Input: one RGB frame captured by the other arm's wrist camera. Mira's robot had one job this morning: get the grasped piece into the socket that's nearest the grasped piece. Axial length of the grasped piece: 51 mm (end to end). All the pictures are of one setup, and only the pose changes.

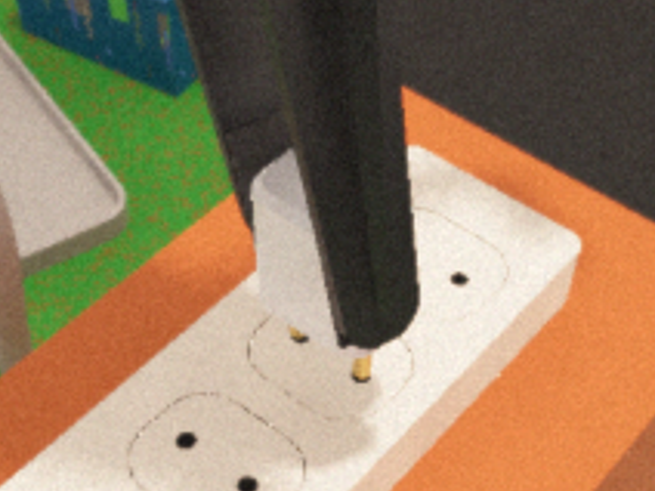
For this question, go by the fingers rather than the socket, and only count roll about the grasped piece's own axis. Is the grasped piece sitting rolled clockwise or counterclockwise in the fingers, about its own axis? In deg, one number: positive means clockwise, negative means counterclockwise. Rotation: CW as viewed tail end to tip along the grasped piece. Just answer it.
-22
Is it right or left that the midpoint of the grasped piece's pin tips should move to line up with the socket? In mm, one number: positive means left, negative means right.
-0.2
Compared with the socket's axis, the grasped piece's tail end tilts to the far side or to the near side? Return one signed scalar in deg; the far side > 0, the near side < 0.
0

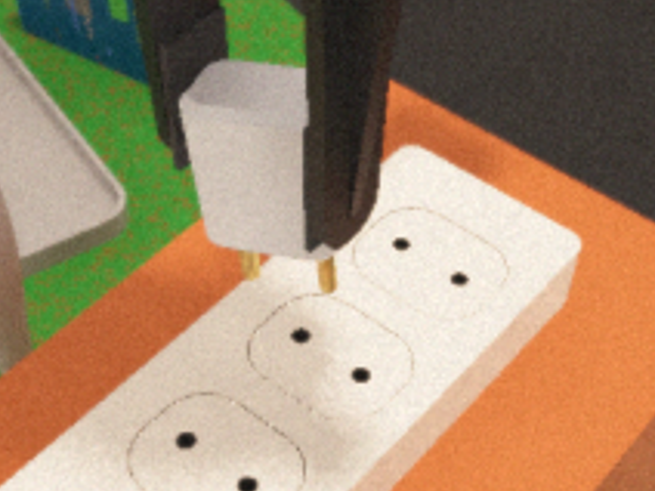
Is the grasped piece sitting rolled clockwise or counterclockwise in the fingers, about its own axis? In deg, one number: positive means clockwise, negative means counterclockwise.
-21
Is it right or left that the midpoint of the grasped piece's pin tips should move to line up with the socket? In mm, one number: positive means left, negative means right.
-9.5
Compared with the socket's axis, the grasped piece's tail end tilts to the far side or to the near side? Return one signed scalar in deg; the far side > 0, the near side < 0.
7

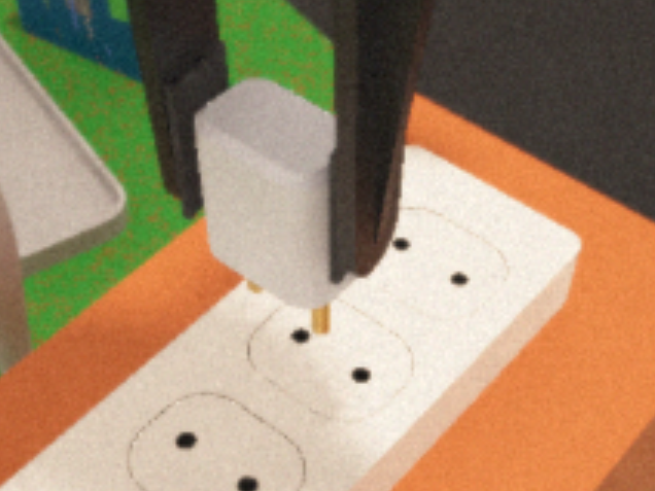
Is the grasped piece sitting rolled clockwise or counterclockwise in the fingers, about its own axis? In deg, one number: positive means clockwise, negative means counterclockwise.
10
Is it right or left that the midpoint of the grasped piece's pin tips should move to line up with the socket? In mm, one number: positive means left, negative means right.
-9.7
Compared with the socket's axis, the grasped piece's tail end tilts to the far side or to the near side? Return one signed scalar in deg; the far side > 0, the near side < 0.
1
